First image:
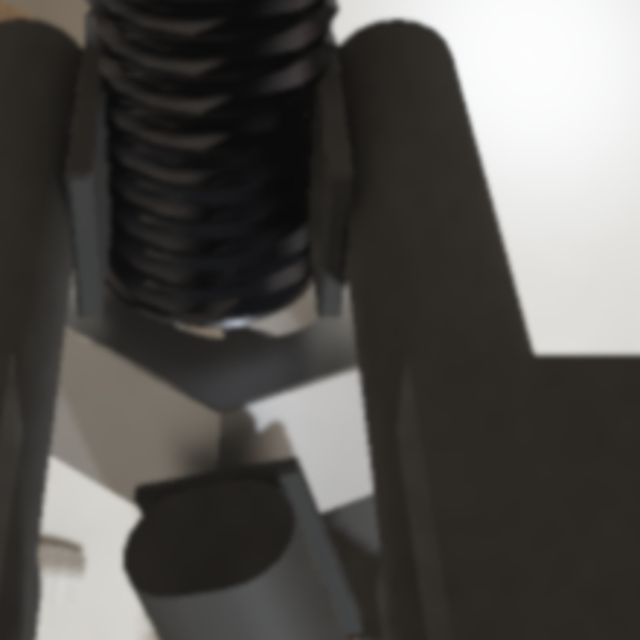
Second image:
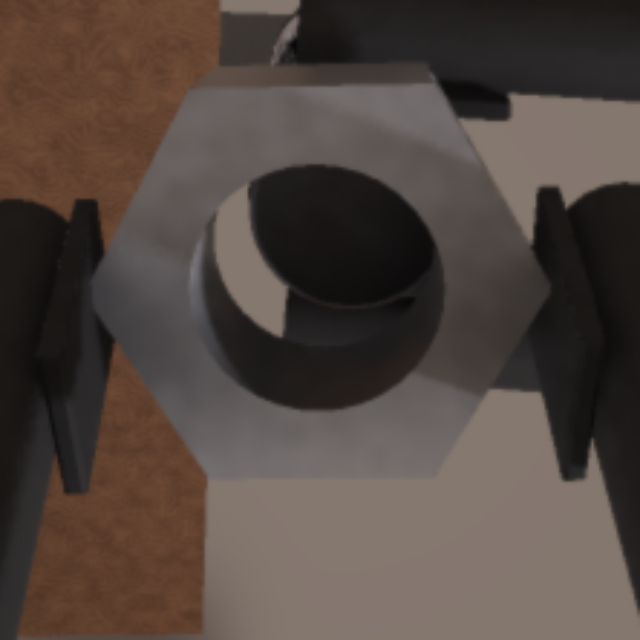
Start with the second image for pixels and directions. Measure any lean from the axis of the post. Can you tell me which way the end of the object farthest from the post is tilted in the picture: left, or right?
Left
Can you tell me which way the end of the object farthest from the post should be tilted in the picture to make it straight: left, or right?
Right
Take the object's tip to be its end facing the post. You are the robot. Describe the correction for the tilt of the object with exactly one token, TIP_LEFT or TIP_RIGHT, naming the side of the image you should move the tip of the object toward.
TIP_LEFT
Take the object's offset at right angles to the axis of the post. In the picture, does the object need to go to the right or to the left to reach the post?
It needs to go to the right.
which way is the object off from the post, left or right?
left
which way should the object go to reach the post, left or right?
right
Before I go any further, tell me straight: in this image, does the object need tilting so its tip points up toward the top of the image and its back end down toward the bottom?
Yes
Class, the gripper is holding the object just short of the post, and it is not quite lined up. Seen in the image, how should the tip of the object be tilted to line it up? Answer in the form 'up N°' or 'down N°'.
up 2.1°
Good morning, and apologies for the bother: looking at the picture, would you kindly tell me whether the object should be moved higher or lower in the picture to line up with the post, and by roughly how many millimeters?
Higher, by 2.7 mm
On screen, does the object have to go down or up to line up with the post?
Up
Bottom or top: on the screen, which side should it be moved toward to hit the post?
top
